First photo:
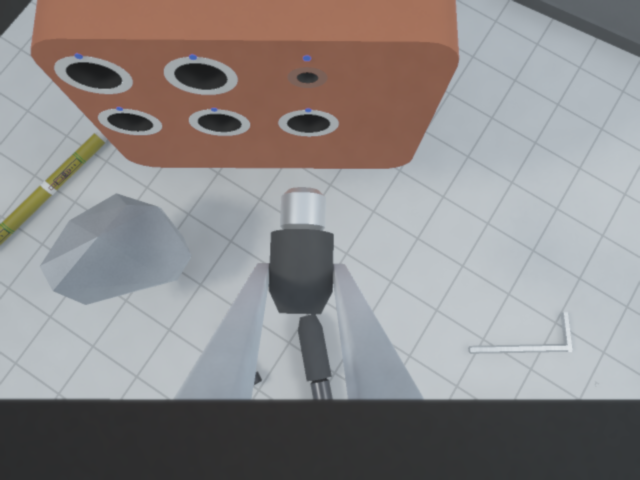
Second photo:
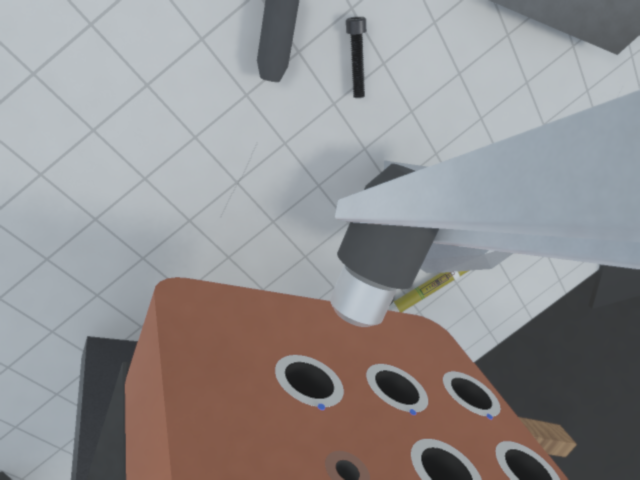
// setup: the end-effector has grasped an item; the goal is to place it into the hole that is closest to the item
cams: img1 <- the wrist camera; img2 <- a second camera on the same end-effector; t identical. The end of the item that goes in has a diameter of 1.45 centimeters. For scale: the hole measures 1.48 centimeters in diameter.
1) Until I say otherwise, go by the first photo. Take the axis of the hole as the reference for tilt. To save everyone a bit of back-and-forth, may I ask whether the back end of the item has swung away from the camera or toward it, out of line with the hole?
Away
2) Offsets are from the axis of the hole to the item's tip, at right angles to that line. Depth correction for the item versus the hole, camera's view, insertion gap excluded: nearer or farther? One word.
farther
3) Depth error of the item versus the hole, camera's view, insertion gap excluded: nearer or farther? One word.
nearer
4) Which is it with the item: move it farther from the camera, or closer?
Move it farther from the camera, 3.0 mm.
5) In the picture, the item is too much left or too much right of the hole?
Too much left
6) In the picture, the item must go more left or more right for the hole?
More right
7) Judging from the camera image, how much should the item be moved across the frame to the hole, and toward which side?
1.4 mm toward the right
